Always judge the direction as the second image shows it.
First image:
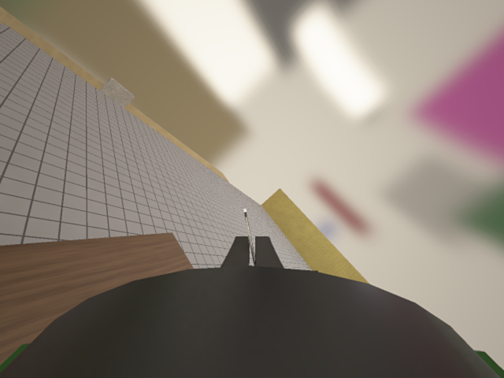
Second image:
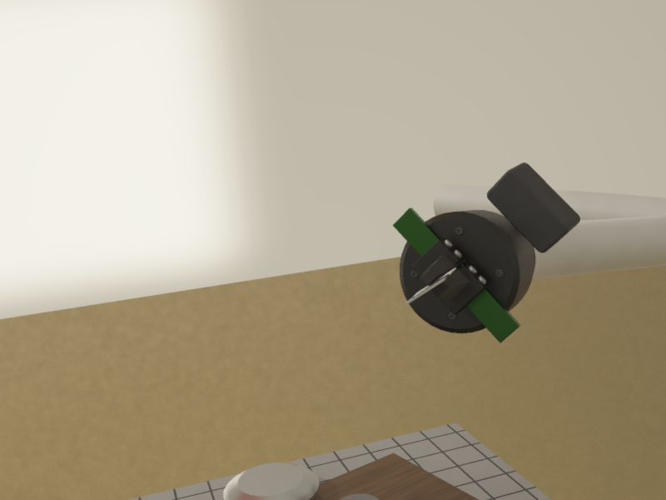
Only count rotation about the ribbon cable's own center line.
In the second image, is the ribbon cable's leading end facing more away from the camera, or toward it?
Toward

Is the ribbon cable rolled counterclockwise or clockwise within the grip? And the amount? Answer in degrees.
10.2° clockwise
